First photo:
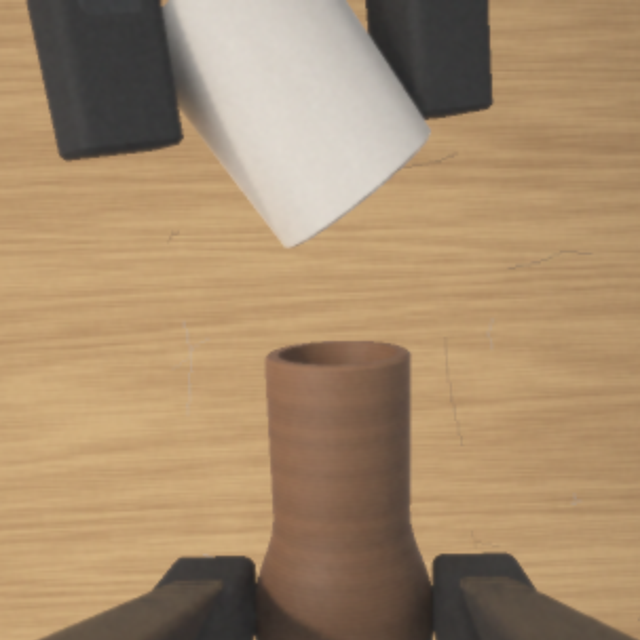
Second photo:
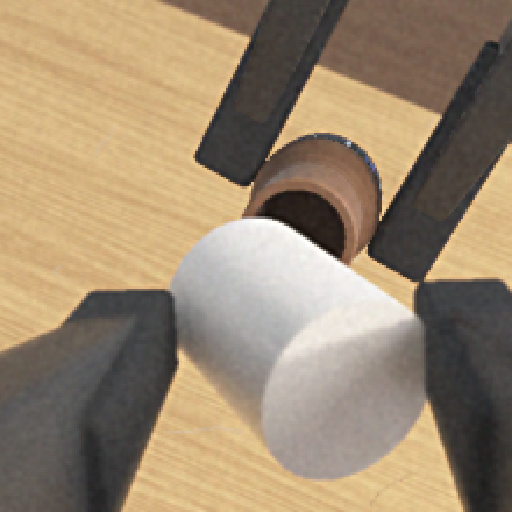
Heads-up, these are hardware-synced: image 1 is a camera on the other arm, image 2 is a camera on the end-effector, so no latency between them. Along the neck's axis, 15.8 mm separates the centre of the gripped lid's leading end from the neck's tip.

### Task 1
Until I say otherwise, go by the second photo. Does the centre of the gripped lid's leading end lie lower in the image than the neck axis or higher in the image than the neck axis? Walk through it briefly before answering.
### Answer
Leading end at (242, 295), neck at (297, 237)
Gap along the axis ≈ 15.8 mm
Pushed straight on, it lands at (260, 267)
Its miss has a component of 30.4 px down in the image
Scale that way ≈ 7.61 px/mm
Offset = 30.4 / 7.61 = 4.0 mm
Final answer: lower
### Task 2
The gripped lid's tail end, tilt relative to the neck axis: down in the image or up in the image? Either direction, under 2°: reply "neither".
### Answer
down
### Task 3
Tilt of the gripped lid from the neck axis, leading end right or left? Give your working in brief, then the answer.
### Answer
Leading end at (242, 295)
20 mm back along its center line: (331, 374)
If it were straight, that would be at (209, 346)
The difference has a component of 117.2 px right
At about 10.46 px/mm, that's 117.2 / 10.46 = 11.2 mm
Its tail end leans asin(11.2 / 20) = 34° that way, so its leading end points left
Final answer: left
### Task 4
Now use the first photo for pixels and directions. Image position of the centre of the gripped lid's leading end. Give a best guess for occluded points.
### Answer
(356, 191)
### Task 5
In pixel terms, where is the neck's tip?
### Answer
(337, 352)
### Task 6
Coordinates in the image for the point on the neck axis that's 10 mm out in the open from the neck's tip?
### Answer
(335, 254)
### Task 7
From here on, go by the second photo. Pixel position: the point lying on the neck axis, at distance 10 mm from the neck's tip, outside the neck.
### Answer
(288, 252)
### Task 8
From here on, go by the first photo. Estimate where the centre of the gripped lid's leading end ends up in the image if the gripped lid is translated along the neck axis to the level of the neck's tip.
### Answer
(359, 342)
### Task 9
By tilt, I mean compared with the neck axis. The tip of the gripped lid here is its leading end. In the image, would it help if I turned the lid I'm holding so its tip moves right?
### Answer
No
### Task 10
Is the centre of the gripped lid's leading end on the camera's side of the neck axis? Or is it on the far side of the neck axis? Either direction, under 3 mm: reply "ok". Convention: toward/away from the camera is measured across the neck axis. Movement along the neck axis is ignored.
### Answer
far side
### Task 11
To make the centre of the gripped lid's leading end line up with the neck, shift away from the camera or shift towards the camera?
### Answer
towards
